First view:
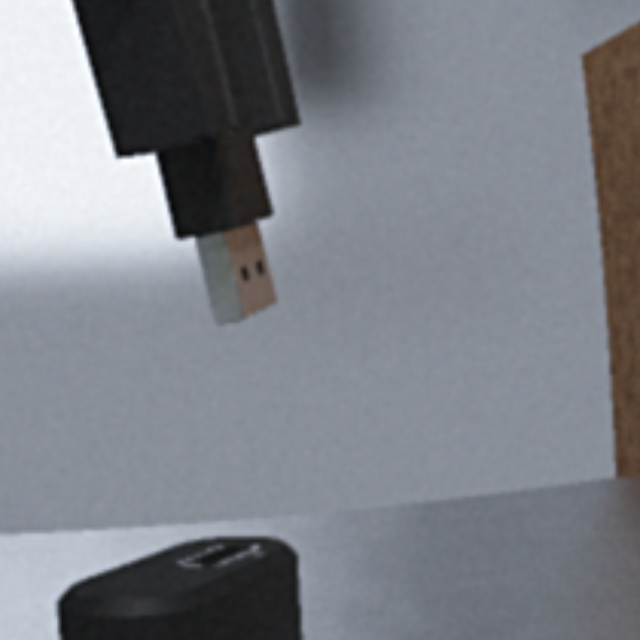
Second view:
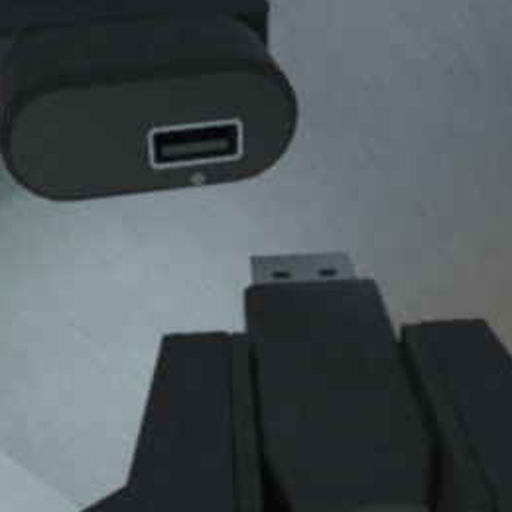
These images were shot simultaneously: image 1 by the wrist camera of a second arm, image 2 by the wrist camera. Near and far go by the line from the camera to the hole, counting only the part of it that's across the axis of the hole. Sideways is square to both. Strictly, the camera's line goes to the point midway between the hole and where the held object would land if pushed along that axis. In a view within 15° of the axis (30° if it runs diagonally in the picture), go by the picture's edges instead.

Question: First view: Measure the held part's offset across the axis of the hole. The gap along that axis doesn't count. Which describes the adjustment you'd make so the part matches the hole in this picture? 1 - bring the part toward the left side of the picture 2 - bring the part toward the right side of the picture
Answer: 1

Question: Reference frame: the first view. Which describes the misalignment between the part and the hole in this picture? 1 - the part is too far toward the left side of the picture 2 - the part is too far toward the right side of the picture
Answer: 2

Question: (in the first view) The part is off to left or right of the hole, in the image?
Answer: Right

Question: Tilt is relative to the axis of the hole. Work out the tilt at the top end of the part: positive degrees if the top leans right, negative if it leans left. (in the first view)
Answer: -11°

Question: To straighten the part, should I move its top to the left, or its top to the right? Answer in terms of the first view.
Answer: Top to the right

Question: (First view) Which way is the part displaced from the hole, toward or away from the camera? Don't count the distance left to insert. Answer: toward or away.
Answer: away

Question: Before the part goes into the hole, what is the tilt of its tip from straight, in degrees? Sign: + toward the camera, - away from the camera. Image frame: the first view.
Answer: -7°

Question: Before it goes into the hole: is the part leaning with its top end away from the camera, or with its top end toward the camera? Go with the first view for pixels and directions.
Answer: toward
